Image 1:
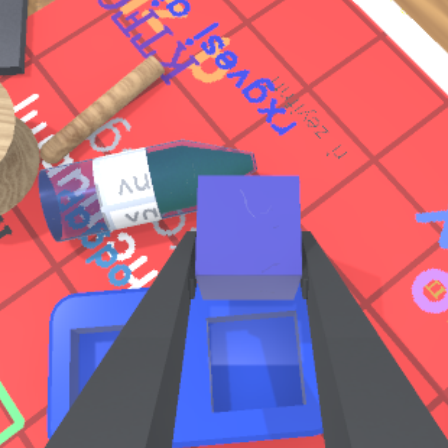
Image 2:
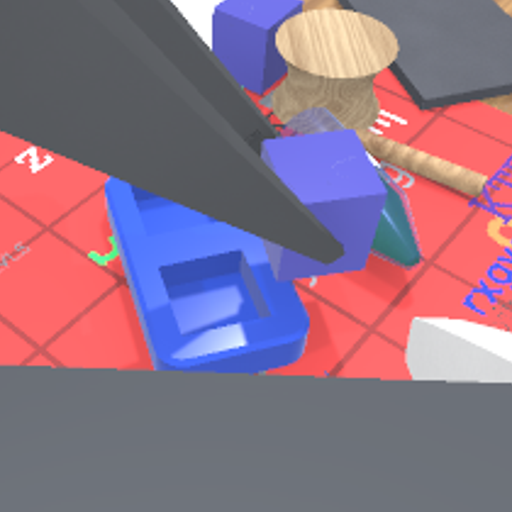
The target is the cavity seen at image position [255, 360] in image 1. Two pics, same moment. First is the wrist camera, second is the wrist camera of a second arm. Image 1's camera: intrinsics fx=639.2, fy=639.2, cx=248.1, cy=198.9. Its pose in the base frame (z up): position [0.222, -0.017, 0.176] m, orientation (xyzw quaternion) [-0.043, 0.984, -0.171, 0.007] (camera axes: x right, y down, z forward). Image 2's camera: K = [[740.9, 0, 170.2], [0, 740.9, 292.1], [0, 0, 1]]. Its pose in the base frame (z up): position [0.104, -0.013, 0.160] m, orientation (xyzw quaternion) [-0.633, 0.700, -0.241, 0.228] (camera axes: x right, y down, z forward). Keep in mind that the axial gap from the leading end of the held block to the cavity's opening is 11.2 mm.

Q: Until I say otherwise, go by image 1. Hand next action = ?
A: Twist the held block 5 deg anticlockwise, as seen from its tail end. Move the held block 0.0017 m to the right and 0.0240 m toward the bottom of the picture. Then push it straight in.
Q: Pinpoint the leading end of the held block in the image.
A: (248,256)
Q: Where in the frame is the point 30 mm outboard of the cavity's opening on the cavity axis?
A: (256,345)
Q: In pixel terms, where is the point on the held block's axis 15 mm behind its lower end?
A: (248,238)
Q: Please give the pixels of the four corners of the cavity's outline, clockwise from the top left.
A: (206,317), (296,310), (306,404), (211,412)
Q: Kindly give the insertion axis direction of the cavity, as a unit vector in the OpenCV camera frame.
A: [0.00, 0.34, 0.94]
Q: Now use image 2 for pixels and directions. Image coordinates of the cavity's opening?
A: (213,290)
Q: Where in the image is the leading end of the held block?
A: (307,242)
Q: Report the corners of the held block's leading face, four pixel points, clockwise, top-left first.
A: (253,217), (335,206), (364,269), (276,282)
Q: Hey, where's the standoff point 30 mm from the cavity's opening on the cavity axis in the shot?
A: (217,207)
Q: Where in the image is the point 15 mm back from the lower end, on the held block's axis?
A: (316,199)
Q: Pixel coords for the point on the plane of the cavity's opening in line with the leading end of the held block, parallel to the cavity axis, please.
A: (301,271)
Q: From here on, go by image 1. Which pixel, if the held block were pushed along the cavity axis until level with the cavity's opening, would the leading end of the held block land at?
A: (248,266)
